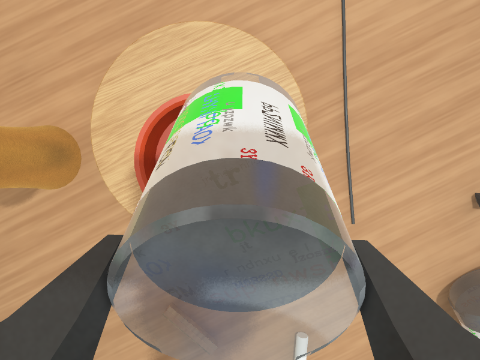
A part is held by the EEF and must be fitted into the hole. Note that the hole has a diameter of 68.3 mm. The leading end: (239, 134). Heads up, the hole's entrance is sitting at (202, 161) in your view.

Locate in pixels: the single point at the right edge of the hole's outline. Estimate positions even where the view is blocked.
(261, 161)

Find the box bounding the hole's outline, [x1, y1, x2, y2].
[142, 101, 261, 219]

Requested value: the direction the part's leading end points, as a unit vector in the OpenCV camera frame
[0.01, -0.56, 0.83]

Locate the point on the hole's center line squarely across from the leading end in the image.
(199, 161)

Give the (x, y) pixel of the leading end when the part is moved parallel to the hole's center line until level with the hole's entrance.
(238, 136)

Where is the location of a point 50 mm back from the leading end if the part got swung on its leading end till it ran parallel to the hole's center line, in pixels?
(244, 123)

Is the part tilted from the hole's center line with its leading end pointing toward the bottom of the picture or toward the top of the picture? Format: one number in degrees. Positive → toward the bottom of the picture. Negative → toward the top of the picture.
-30

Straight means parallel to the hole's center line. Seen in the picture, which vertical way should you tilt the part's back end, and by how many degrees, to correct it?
Up, 30°

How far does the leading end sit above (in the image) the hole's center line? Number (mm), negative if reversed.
14.1

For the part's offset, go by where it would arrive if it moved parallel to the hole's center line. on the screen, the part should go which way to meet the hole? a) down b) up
a

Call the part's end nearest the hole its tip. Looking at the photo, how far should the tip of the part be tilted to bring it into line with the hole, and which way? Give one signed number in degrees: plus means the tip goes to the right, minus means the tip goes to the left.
-2°

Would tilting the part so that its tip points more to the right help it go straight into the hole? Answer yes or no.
no

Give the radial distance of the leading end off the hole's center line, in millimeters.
25.3 mm
